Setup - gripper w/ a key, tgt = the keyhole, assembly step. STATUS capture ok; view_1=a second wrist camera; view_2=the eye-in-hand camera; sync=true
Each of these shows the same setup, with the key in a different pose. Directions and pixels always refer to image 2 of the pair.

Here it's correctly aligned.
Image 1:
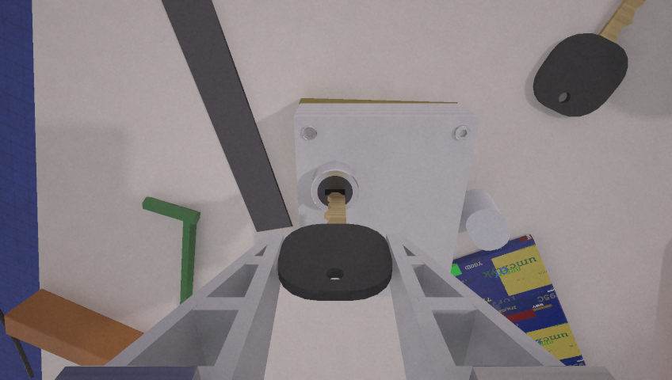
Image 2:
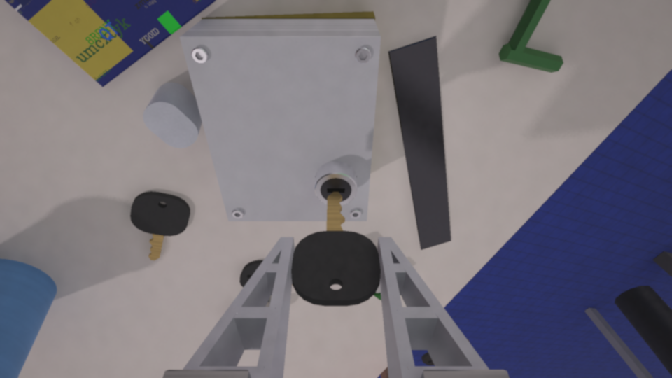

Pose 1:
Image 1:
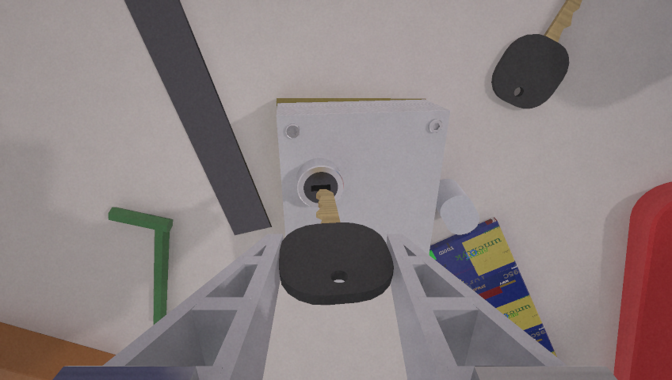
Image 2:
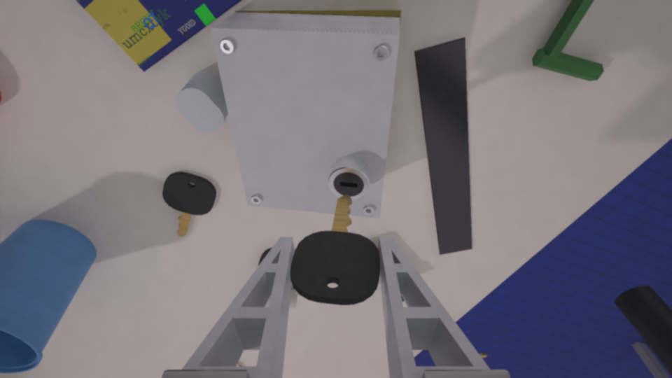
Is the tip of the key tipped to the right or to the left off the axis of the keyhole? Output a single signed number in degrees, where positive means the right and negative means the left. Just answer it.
-1
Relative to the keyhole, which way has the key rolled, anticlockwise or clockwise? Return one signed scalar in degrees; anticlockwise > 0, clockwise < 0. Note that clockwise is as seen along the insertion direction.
0
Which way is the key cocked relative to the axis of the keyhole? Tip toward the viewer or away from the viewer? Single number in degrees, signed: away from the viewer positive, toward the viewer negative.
3
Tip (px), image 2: (346, 196)
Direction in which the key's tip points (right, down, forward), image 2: [0.12, -0.58, 0.81]

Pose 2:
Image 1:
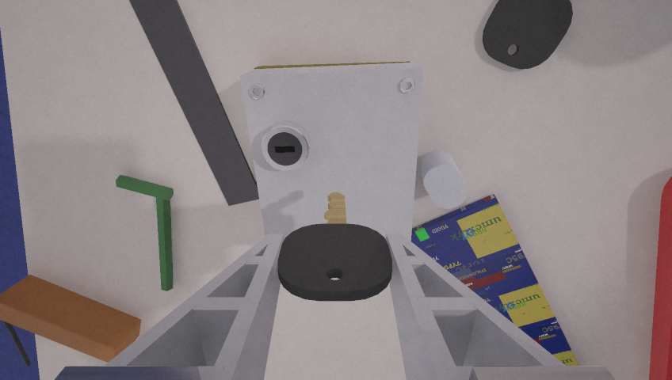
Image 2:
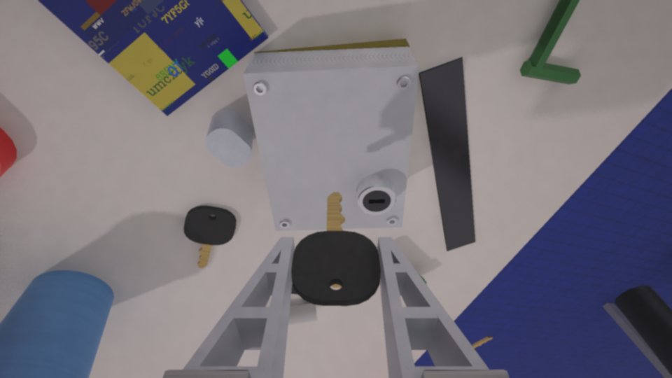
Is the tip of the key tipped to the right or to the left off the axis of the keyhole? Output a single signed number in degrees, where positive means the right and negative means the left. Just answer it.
0
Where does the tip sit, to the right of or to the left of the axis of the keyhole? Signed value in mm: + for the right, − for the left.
-17
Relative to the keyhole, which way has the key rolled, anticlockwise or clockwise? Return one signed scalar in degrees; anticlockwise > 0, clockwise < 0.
-2
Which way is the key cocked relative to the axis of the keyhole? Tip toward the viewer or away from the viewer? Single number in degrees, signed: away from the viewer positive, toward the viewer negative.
0
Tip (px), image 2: (336, 193)
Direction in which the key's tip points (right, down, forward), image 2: [0.00, -0.62, 0.78]

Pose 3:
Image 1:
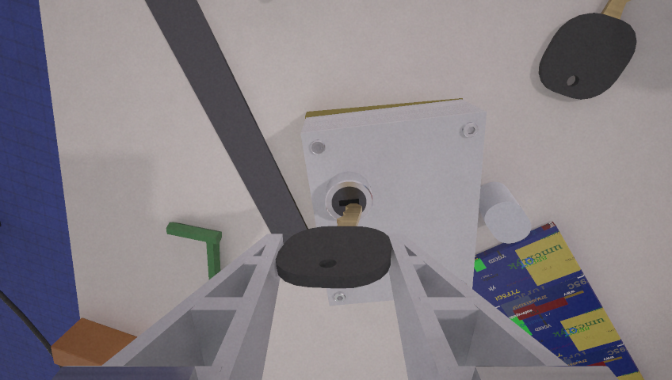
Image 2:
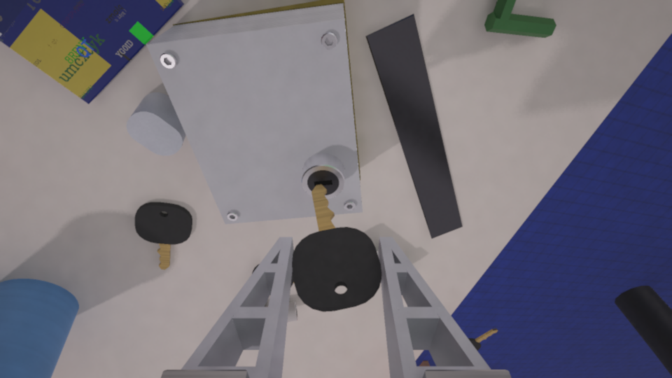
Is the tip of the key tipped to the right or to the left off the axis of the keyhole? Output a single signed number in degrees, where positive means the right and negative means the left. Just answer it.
-11
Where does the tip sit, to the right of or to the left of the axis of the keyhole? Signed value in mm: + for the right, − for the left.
-2
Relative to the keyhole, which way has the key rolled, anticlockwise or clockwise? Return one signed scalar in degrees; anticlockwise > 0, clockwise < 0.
-2
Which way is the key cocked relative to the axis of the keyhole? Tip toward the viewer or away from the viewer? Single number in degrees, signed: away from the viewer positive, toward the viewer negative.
-8
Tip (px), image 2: (319, 186)
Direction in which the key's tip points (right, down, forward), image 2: [-0.18, -0.72, 0.67]

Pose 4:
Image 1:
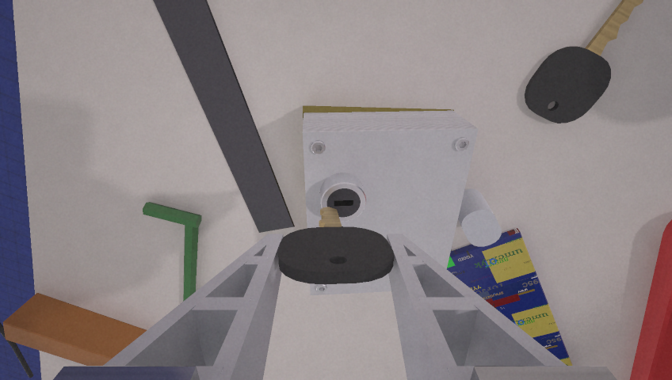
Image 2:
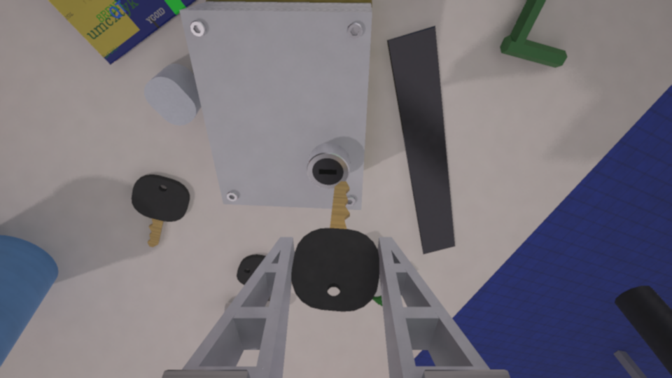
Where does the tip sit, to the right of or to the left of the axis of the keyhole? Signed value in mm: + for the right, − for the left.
7
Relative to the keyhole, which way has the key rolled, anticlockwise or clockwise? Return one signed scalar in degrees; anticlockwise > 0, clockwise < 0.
-1
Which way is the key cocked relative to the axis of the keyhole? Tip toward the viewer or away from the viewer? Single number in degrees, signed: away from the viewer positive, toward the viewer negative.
-16
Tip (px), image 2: (343, 182)
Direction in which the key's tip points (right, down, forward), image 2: [0.08, -0.76, 0.64]
